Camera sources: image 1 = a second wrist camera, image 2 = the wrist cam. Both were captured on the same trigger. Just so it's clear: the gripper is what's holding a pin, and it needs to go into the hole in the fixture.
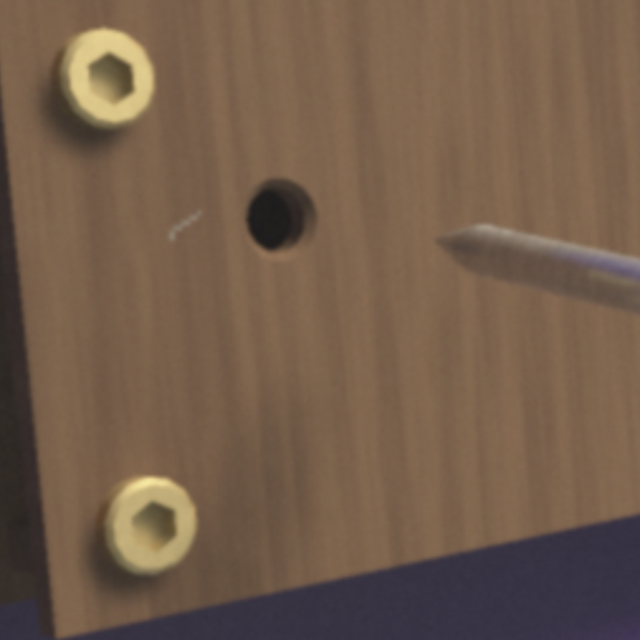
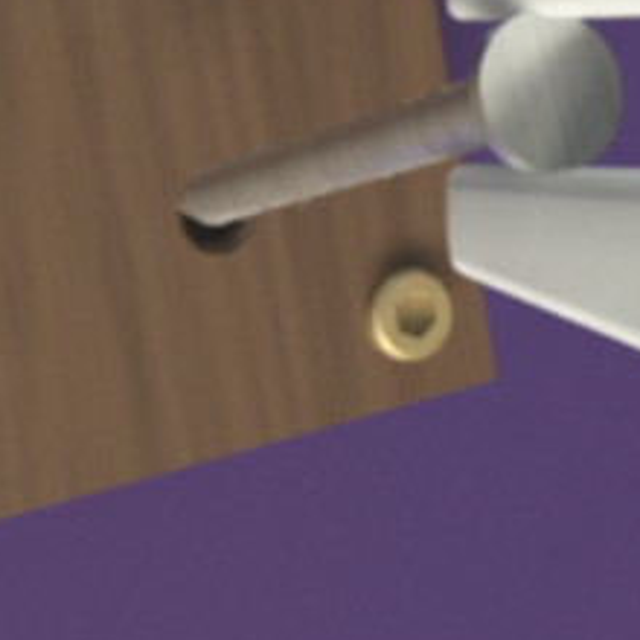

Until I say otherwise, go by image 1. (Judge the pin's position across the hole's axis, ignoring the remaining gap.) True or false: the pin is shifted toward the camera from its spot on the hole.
False

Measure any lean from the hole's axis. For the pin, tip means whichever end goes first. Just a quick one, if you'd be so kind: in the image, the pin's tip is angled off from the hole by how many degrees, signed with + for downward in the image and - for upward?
-8.7°

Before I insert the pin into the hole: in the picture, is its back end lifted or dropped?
Dropped

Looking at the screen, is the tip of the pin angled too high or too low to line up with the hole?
Too high

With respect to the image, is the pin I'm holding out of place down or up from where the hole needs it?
down

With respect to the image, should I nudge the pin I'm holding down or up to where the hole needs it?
up

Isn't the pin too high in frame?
No
